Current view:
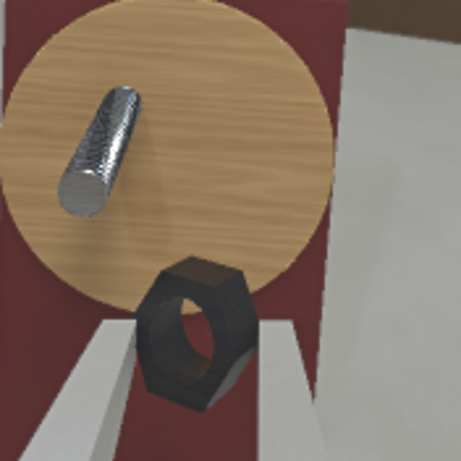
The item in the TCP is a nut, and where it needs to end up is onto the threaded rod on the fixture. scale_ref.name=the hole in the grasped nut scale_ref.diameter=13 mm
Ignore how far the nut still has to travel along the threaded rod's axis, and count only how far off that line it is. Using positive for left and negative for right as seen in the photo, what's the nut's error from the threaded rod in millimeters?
-32.2 mm
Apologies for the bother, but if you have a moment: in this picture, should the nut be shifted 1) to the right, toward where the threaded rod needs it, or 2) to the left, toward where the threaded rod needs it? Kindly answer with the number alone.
2
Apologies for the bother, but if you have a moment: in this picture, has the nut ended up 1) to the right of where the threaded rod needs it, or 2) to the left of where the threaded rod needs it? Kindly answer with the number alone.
1
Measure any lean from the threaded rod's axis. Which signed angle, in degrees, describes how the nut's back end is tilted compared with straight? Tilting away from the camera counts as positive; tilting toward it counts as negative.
-11°
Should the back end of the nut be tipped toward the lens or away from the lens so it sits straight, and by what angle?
Away from the lens, 11°
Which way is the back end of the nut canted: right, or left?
It's canted left.
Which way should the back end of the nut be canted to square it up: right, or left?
It should be canted right.
